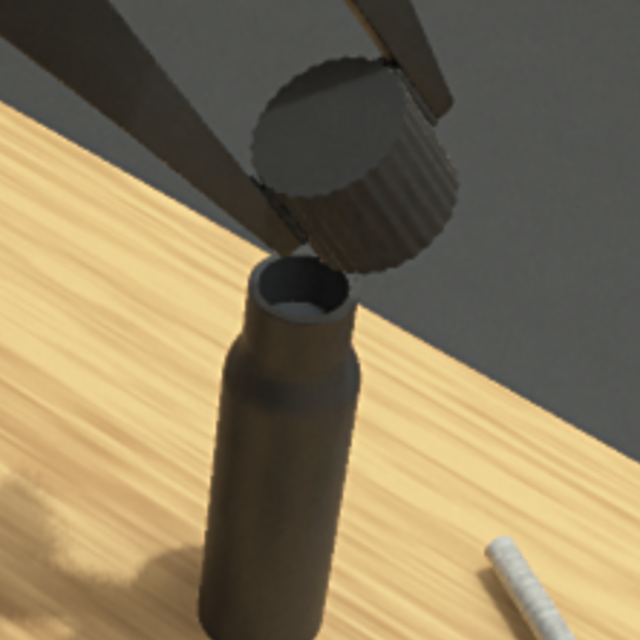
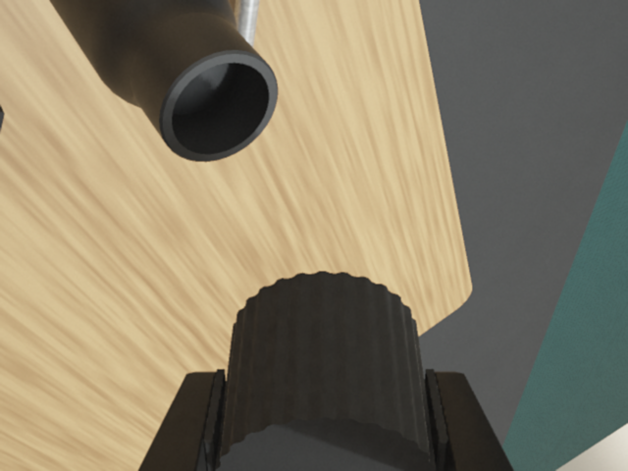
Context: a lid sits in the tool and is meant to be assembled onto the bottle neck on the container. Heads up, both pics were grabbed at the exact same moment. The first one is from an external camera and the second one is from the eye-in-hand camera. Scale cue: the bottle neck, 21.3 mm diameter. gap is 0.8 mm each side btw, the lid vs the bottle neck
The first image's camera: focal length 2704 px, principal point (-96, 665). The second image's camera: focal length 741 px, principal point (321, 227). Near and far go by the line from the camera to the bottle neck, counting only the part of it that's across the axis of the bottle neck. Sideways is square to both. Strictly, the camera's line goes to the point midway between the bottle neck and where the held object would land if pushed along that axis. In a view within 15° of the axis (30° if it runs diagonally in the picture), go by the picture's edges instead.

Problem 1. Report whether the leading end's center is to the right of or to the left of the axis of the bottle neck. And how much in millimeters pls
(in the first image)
Right, 12 mm
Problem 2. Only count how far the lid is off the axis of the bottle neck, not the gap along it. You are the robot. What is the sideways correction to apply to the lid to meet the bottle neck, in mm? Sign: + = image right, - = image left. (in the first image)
-12 mm
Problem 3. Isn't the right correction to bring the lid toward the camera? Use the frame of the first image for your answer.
No
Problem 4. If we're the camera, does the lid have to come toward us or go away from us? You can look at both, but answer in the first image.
away from us
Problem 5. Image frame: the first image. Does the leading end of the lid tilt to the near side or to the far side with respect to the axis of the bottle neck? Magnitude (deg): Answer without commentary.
Far side, 16.1°
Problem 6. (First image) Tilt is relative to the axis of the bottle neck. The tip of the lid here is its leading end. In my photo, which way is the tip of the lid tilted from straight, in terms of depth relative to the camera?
Away from the camera
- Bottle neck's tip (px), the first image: (303, 285)
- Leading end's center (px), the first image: (382, 205)
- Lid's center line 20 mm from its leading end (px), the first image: (337, 141)
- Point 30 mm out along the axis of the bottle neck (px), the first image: (320, 163)
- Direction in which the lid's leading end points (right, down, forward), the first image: [0.51, 0.42, 0.75]
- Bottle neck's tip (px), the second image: (221, 110)
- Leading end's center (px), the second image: (324, 337)
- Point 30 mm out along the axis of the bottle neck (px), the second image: (315, 226)
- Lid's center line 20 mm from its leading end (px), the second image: (325, 451)
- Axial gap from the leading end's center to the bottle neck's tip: 35 mm
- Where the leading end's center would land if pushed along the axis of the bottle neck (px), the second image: (225, 198)
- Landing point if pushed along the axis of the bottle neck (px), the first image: (359, 349)
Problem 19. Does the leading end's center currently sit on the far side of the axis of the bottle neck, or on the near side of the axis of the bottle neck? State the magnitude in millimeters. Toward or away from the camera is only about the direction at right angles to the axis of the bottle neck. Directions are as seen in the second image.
Far side, 18 mm
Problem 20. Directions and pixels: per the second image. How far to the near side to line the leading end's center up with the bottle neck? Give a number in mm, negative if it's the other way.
18
